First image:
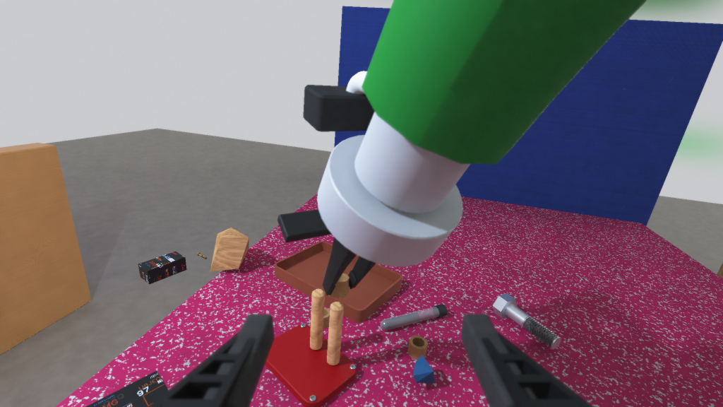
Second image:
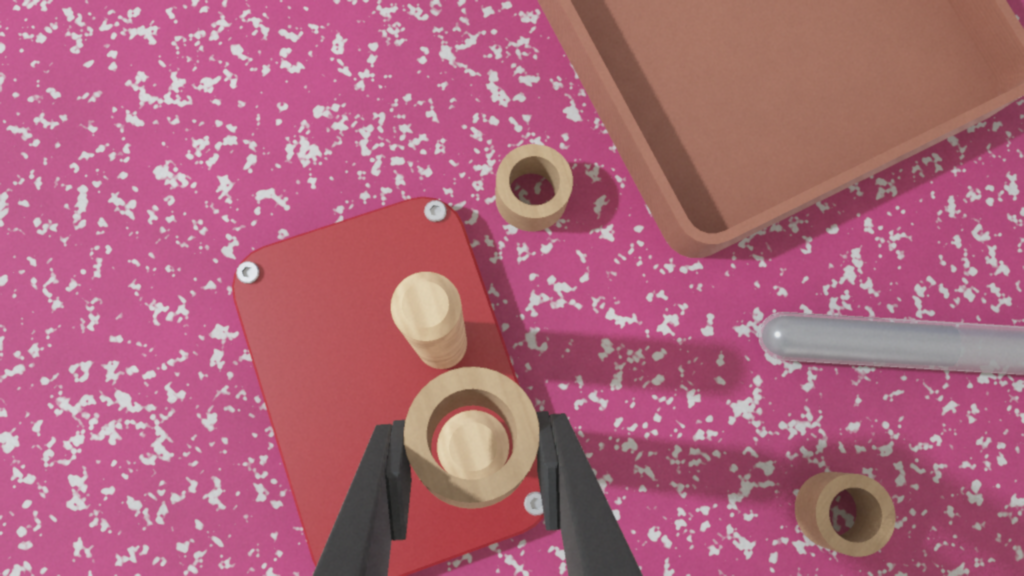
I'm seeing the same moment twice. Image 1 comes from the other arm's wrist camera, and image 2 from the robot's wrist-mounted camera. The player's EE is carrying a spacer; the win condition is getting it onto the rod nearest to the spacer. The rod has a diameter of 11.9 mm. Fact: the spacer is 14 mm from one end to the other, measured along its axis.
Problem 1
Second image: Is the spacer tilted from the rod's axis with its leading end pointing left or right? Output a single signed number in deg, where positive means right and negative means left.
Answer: 0

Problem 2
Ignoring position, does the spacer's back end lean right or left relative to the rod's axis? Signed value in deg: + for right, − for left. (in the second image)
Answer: 0

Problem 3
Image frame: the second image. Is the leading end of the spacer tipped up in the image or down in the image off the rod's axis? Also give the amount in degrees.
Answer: down, 7°
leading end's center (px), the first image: [337, 292]
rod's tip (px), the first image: [337, 304]
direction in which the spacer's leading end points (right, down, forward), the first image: [-0.03, 0.97, 0.23]
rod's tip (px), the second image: [473, 446]
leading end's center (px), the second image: [472, 446]
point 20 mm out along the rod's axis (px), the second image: [471, 447]
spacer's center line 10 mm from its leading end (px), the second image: [472, 437]
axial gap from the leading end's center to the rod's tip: 11.7 mm
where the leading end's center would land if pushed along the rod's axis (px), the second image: [473, 445]
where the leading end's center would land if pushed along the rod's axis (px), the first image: [337, 304]
